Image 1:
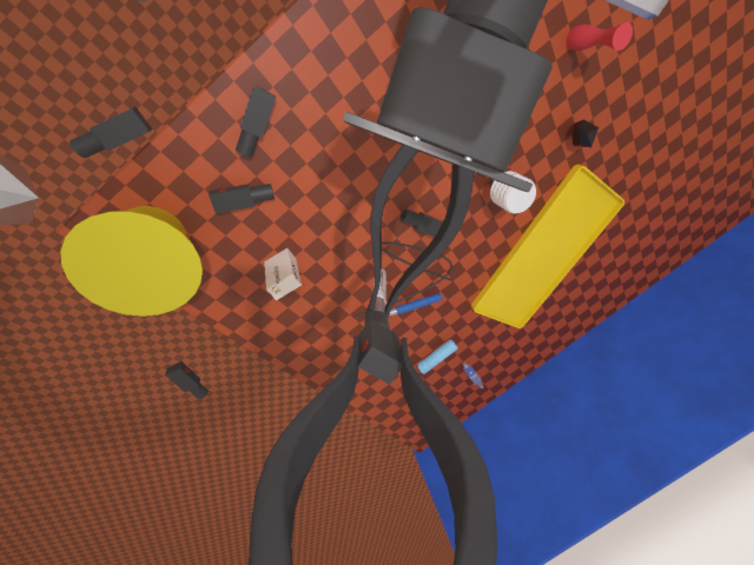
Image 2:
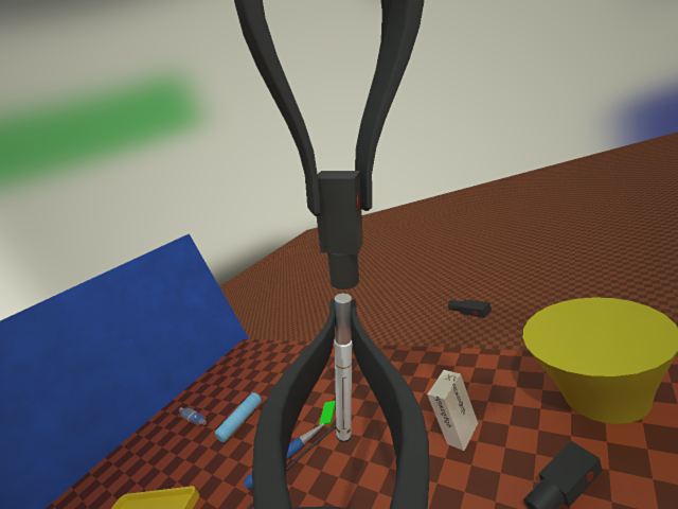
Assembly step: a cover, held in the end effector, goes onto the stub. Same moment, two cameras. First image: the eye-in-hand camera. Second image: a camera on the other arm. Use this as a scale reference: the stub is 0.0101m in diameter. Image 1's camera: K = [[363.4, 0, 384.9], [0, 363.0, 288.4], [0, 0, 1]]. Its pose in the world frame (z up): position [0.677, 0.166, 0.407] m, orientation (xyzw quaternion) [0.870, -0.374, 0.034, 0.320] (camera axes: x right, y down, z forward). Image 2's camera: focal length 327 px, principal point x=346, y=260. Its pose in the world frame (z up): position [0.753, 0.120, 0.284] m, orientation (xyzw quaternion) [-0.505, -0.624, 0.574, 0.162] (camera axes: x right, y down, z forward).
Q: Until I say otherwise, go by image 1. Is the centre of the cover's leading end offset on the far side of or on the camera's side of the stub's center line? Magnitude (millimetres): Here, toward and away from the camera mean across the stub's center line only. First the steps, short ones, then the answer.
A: Image 1: leading end at x=376, y=321, stub at x=377, y=317
Image 2: leading end at x=344, y=281, stub at x=342, y=298
Let g be the gap along the axis, d the offset away from image 1's camera, and s the offset to the right in image 1
s ≈ -0.8 mm
In image 1 it looks 3.2 mm out along the axis: 0.36 g + 0.93 d = 3.2
In image 2 it looks 9.3 mm out along the axis: 0.82 g + 0.55 d - 0.15 s = 9.3
Solving: g = 12.0 mm, d = -1.2 mm
=> Camera's side, 1.2 mm
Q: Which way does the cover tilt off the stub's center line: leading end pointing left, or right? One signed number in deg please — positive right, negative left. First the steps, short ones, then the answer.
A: Leading end at x=376, y=321
50 mm back along its center line: x=380, y=355
If it were straight, that would be at x=374, y=355
The difference has a component of 5.8 px right
At about 1.8 px/mm, that's 5.8 / 1.8 = 3.2 mm
Its rear end leans asin(3.2 / 50) = 4° that way, so its leading end points left
=> -4
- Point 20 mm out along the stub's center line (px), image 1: x=377, y=328
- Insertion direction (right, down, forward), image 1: [0.00, -0.29, 0.96]
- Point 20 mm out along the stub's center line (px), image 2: x=342, y=268
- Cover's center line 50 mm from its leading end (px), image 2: x=338, y=197
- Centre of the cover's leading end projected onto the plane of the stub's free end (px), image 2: x=344, y=299
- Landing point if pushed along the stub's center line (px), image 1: x=376, y=315
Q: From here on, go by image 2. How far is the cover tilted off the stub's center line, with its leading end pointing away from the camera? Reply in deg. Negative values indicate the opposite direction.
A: 1
